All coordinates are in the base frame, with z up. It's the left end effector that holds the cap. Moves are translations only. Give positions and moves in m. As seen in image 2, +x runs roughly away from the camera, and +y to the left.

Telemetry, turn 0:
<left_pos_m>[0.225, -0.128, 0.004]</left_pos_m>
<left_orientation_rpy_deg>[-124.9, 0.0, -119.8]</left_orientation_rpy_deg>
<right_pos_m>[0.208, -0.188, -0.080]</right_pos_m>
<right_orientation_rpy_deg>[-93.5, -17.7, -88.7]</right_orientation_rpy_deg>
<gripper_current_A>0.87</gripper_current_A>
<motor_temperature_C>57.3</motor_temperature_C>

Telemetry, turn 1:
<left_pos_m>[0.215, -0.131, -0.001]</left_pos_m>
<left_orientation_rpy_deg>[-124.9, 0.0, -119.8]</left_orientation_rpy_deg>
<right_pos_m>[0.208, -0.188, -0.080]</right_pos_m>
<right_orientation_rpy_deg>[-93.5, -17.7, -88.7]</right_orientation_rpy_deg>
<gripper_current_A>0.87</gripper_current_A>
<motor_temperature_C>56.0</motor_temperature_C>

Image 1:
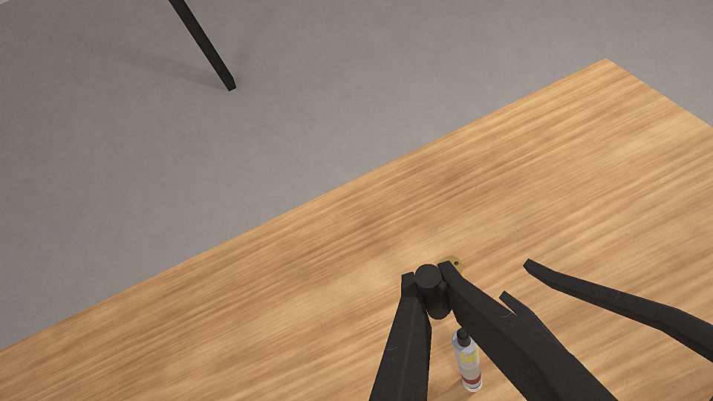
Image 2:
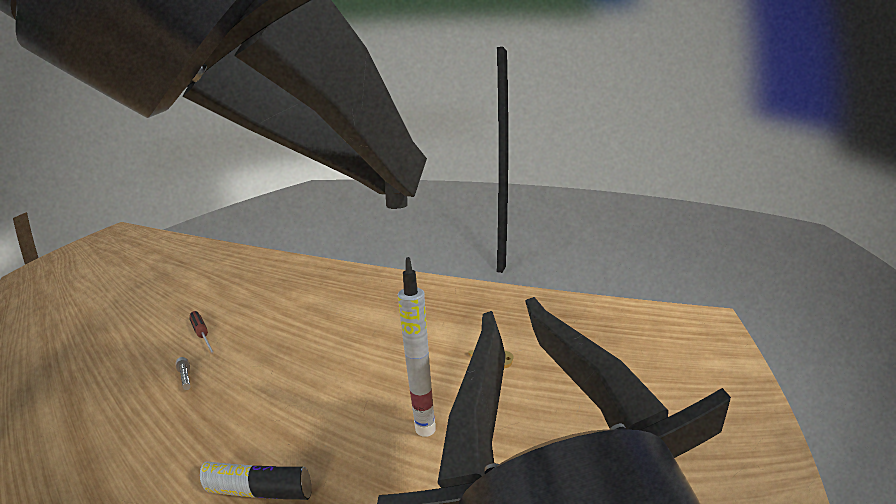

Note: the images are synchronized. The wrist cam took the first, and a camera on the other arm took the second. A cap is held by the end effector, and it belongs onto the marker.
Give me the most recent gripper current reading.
0.87 A
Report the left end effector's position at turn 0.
[0.225, -0.128, 0.004]
